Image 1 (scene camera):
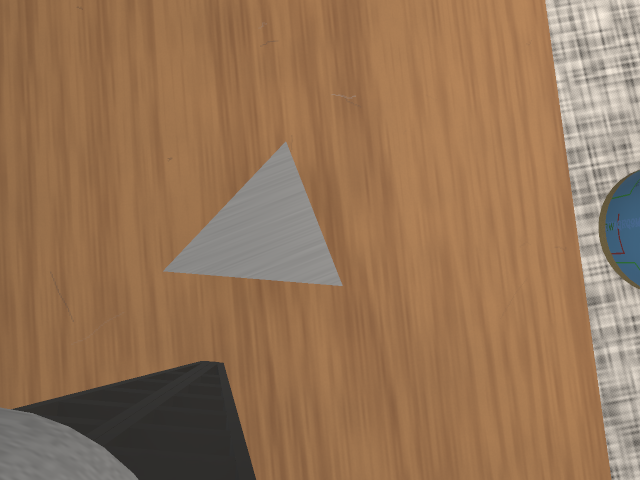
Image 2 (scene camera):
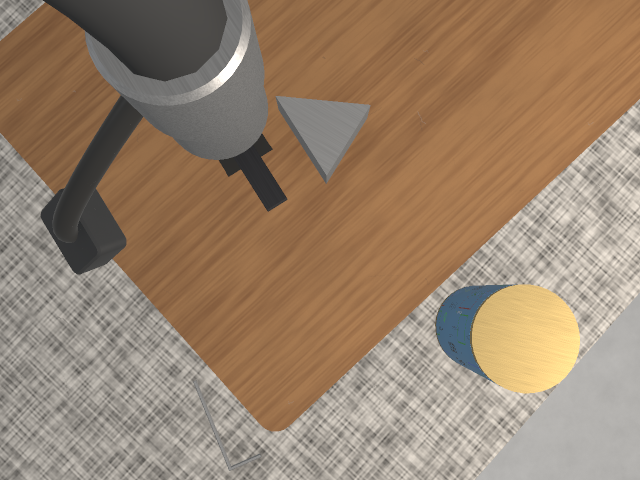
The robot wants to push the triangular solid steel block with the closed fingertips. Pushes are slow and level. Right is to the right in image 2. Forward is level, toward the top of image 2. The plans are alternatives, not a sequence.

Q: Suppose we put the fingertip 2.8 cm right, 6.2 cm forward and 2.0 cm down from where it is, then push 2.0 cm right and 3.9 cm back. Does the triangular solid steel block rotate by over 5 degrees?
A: Yes.

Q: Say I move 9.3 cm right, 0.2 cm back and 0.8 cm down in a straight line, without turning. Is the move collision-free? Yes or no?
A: No
